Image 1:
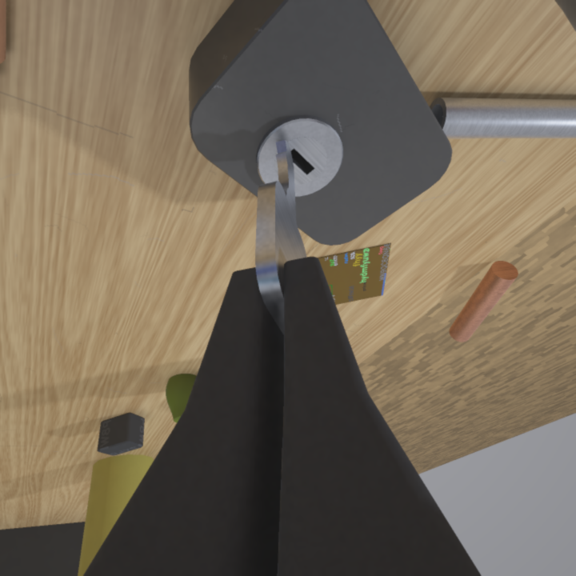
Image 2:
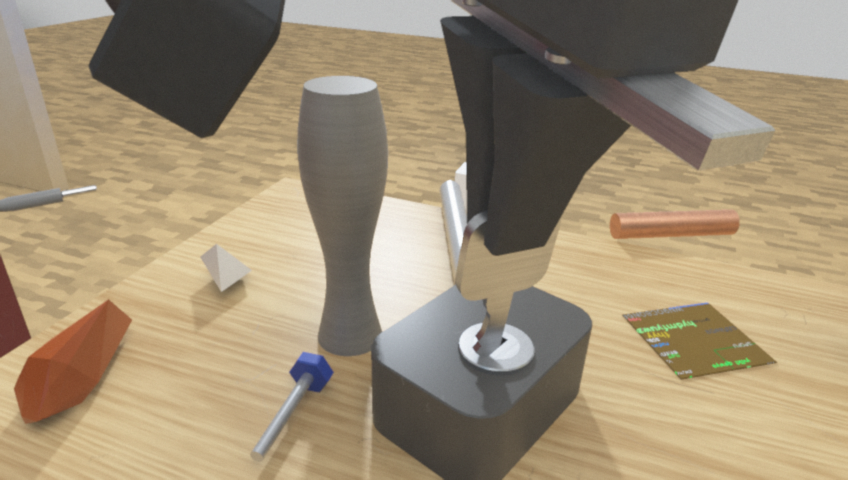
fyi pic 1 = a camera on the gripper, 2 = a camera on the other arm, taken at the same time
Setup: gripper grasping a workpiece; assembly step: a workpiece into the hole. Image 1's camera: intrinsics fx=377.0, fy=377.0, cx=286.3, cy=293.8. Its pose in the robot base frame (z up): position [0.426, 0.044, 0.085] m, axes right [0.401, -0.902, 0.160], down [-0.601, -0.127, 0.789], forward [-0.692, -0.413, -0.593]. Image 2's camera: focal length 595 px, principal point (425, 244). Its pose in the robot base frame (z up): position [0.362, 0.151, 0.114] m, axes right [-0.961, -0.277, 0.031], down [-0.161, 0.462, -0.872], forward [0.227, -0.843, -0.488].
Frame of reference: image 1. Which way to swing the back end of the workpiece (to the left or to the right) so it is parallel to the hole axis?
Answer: right

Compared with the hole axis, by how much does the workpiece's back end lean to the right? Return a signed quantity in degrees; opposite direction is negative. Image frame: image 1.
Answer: -9

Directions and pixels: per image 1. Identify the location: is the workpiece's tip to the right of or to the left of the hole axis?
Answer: left

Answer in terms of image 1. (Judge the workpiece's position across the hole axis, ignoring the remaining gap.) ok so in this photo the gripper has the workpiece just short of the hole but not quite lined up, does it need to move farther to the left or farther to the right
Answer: farther to the right

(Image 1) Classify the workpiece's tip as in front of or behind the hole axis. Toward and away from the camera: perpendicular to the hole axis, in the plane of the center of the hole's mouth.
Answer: in front

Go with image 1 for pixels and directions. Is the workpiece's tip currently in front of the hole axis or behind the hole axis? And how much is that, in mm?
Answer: in front, 6.0 mm

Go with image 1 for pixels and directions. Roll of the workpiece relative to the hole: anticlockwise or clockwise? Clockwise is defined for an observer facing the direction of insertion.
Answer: clockwise

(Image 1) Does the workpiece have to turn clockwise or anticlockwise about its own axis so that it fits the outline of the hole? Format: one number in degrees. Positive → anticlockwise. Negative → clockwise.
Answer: 25
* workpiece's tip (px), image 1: (284, 147)
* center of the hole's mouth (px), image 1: (300, 162)
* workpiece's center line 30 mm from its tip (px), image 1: (286, 232)
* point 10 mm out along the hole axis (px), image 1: (307, 184)
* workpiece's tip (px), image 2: (484, 353)
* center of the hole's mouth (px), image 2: (496, 344)
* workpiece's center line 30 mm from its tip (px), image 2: (501, 279)
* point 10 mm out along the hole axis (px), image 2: (499, 318)
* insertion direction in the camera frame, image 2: [-0.03, 0.87, 0.49]
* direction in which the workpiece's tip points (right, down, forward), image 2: [-0.10, 0.79, 0.60]
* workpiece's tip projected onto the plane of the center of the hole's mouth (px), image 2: (484, 354)
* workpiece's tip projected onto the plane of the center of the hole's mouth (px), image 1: (284, 146)

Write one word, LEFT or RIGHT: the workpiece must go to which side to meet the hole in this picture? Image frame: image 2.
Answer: RIGHT

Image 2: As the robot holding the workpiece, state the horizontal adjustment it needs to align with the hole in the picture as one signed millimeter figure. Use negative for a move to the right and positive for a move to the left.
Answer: -3.5 mm
